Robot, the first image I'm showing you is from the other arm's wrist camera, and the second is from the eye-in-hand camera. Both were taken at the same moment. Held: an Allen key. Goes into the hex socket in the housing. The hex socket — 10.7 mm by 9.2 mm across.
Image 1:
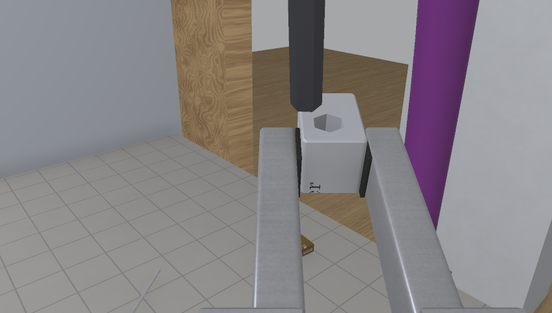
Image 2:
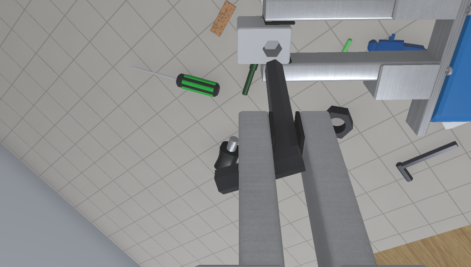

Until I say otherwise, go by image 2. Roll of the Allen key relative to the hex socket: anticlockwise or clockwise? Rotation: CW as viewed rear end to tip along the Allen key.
anticlockwise

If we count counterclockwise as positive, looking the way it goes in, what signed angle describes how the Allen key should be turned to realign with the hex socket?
-22°

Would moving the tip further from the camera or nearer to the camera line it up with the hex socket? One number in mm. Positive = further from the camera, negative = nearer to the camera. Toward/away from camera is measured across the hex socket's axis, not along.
-7

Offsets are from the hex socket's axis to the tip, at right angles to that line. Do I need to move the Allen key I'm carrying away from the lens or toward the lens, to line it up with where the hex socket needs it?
I need to move it toward the lens.
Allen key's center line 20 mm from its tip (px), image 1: (306, 44)
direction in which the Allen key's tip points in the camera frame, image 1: [0.04, 0.78, 0.62]
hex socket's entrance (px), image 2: (272, 48)
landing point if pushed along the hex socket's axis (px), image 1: (305, 123)
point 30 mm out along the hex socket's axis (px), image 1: (336, 33)
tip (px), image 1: (306, 105)
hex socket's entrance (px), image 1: (328, 122)

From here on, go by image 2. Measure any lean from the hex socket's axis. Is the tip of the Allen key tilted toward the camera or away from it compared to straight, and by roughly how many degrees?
Toward the camera, 2°
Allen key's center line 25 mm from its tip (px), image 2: (277, 90)

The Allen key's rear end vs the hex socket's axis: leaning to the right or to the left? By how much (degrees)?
1° left

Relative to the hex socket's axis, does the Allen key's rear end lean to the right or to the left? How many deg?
1° left
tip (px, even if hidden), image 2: (273, 67)
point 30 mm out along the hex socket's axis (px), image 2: (277, 71)
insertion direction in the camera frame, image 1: [0.00, 0.78, 0.63]
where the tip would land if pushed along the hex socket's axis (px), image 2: (272, 62)

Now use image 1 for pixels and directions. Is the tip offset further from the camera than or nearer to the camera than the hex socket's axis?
nearer

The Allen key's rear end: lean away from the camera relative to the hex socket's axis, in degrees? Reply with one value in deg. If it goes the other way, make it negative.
0
